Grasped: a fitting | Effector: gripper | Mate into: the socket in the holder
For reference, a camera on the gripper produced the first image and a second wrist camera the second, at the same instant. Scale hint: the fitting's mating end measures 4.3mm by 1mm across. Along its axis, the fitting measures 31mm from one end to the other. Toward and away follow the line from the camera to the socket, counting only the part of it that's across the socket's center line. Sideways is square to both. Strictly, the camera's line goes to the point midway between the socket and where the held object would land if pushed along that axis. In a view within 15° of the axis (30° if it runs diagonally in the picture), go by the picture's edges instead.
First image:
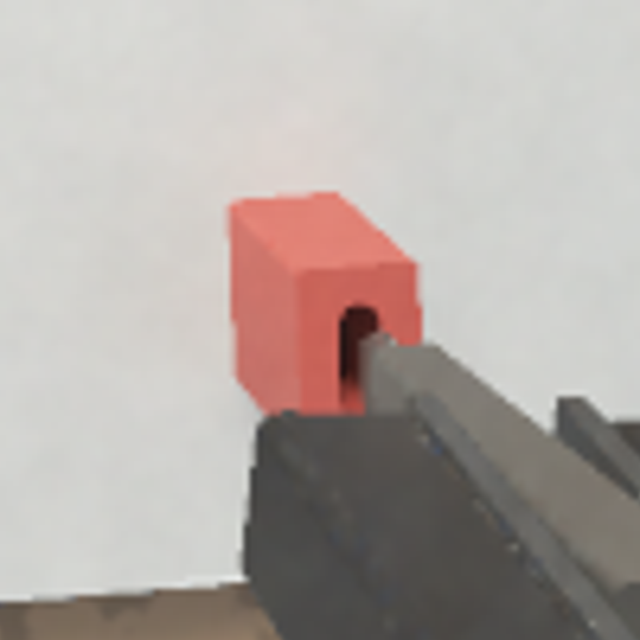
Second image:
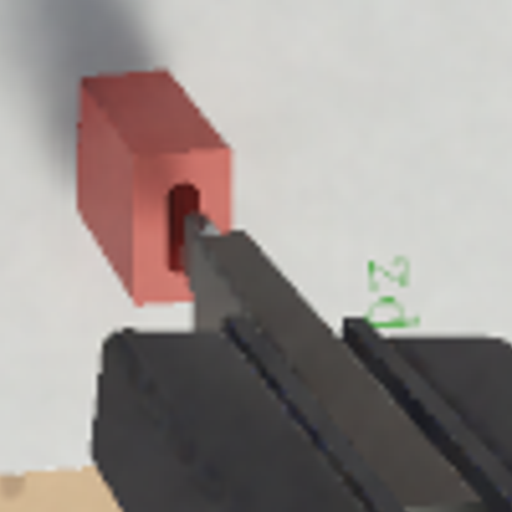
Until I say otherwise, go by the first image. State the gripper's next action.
It's lined up and straight, so push it straight in.

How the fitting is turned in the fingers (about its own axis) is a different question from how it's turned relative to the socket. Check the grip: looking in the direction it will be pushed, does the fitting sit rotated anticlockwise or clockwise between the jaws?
It sits rotated anticlockwise between the jaws.

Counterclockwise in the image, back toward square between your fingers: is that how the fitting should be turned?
No
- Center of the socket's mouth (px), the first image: [360, 364]
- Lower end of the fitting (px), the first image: [371, 373]
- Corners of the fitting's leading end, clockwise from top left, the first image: [360, 338], [379, 336], [381, 409], [362, 410]
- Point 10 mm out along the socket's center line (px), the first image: [441, 449]
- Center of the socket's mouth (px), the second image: [182, 228]
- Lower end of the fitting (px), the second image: [190, 241]
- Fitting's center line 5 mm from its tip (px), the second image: [222, 287]
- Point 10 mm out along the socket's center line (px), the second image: [247, 321]
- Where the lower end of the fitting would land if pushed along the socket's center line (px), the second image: [182, 229]
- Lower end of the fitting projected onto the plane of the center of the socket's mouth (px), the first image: [360, 362]
